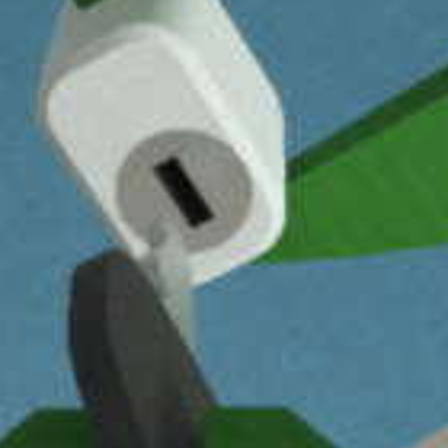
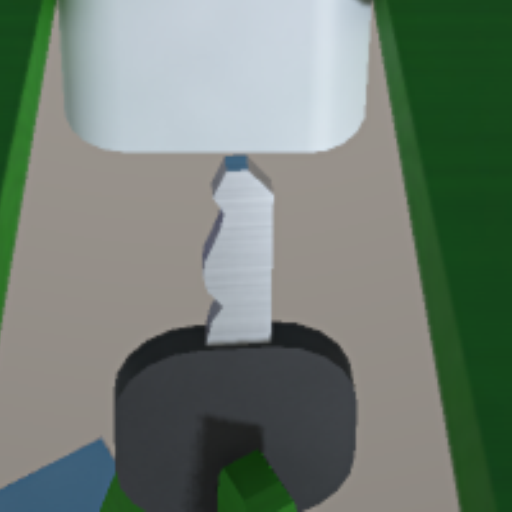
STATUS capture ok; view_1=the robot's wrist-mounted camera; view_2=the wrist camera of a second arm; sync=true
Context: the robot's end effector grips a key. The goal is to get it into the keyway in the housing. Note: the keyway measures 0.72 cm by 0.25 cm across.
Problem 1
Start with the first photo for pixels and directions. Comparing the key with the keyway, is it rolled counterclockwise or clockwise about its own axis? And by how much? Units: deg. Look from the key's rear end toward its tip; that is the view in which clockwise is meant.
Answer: clockwise, 4°

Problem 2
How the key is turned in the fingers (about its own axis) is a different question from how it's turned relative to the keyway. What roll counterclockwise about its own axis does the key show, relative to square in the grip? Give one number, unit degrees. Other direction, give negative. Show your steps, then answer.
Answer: Across its tip, its midline runs from [154, 232] to [173, 223]
Square in the fingers, that would run from [152, 227] to [175, 227]
So it's rolled about 26° counterclockwise
So: 26

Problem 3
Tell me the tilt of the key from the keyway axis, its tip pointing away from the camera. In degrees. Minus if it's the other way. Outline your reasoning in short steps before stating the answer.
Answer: If it were straight, the key would be seen about 27° from end-on
It's seen about 25° from end-on
Its rear end leans 27 - 25 = 2° closer to the camera, so its tip points farther from the camera
So: 2

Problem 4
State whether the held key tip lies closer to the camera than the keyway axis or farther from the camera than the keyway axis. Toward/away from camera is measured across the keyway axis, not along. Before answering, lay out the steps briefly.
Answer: The first photo: tip at [164, 227], keyway at [183, 192]
The second photo: tip at [236, 163], keyway at [253, 94]
Let g be the gap along the axis, d the offset away from the first photo's camera, and s the offset to the right in the first photo
s ≈ -1.4 mm
In the first photo it looks 3.2 mm out along the axis: 0.43 g + 0.9 d + 0.01 s = 3.2
In the second photo it looks 5.9 mm out along the axis: 0.71 g - 0.44 d + 0.56 s = 5.9
Solving: g = 9.0 mm, d = -0.7 mm
So: closer

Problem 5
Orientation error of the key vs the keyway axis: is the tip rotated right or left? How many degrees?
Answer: left, 3°

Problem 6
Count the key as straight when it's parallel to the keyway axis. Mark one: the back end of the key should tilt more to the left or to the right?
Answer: left
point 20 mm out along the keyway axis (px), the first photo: [173, 299]
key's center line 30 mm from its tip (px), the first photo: [166, 406]
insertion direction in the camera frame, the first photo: [0.08, -0.37, 0.93]
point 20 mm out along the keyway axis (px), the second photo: [251, 255]
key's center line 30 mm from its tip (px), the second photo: [234, 401]
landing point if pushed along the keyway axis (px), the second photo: [237, 88]
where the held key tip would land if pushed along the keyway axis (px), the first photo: [169, 183]

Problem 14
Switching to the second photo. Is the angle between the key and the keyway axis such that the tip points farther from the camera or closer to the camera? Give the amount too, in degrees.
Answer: farther, 4°
